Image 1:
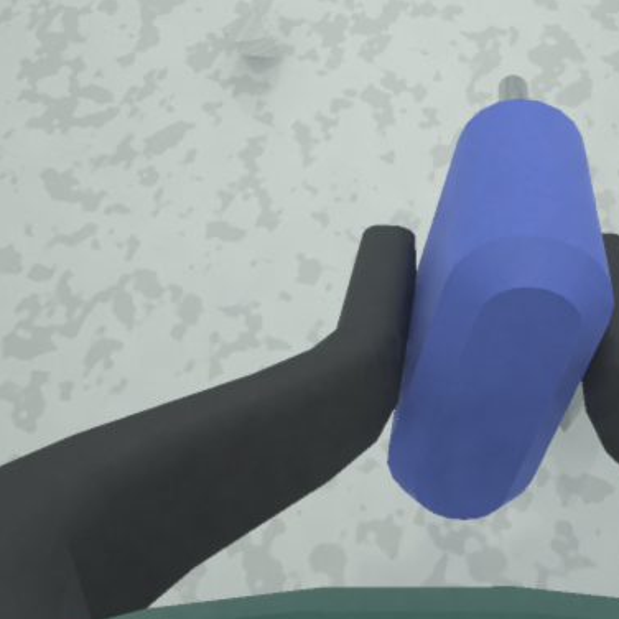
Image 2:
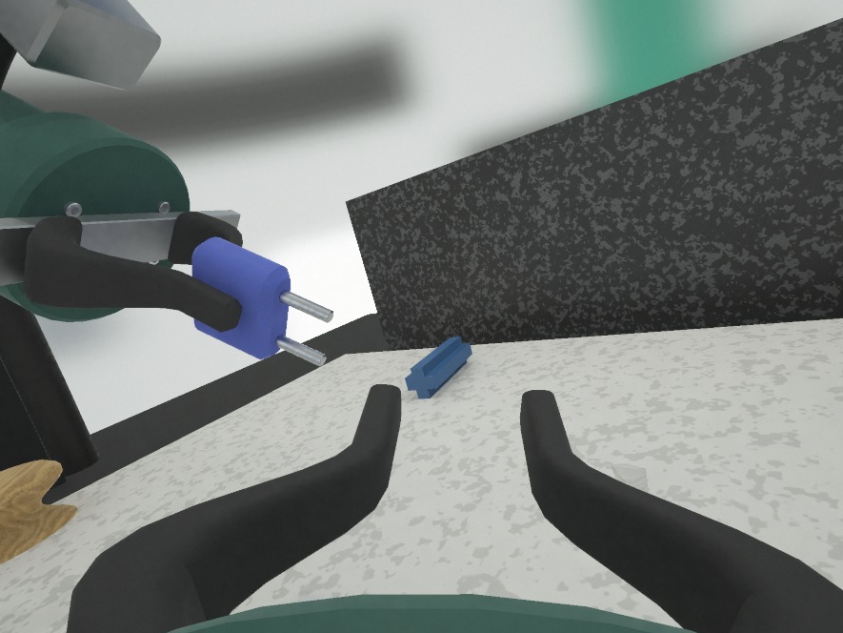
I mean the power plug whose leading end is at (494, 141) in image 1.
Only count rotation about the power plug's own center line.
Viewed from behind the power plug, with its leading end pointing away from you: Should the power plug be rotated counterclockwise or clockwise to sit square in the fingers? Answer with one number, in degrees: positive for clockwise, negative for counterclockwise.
-15
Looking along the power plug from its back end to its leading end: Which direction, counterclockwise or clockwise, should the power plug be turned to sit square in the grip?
Counterclockwise
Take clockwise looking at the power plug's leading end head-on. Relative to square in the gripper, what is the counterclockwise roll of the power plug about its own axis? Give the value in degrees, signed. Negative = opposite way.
15
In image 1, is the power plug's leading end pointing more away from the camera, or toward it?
Away
